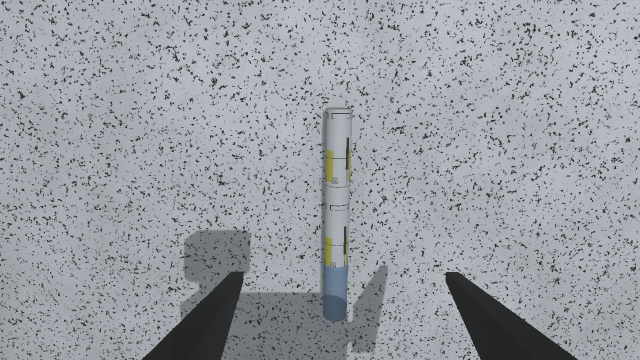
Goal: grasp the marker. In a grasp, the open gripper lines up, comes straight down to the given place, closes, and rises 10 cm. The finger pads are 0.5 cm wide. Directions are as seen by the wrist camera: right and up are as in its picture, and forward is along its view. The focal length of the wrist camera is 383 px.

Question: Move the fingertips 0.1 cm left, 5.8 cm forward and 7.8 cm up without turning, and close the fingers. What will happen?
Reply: It's held firmly, and lifts cleanly.
